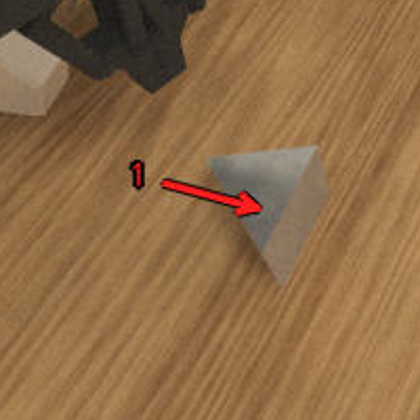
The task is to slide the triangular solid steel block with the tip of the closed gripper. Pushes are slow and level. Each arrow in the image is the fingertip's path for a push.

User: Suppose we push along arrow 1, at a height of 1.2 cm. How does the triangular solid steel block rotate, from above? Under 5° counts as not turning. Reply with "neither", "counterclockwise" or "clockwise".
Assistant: clockwise
